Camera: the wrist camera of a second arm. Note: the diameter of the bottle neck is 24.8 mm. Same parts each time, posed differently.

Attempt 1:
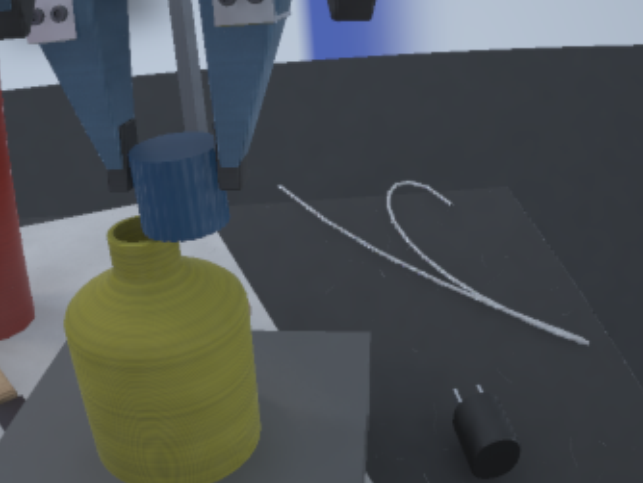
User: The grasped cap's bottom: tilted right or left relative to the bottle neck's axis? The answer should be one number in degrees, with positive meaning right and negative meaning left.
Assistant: 1
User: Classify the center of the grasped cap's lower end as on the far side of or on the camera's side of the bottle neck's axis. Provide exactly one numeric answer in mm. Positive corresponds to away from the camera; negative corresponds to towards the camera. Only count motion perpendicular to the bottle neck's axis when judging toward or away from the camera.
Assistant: -4.7
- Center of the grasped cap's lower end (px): [185, 222]
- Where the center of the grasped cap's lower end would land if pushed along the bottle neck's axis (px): [186, 227]

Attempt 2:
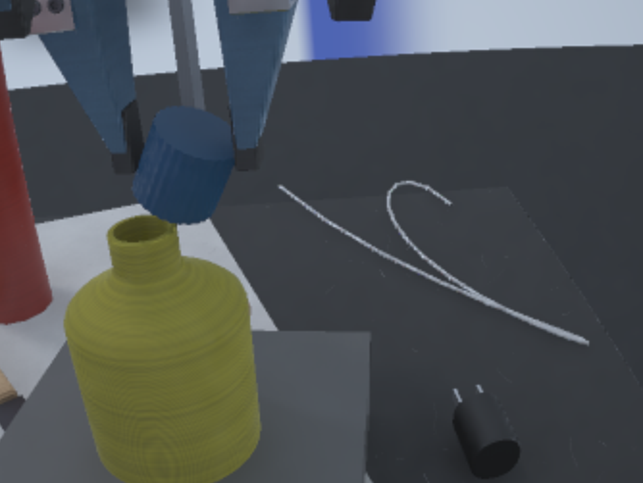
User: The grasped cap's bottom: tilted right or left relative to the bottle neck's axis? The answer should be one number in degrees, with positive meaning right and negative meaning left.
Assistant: -22
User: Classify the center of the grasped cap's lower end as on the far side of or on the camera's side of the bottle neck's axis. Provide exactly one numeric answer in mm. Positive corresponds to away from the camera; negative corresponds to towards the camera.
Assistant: 3.7
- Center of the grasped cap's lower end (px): [174, 195]
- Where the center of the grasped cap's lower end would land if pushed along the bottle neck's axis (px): [177, 218]
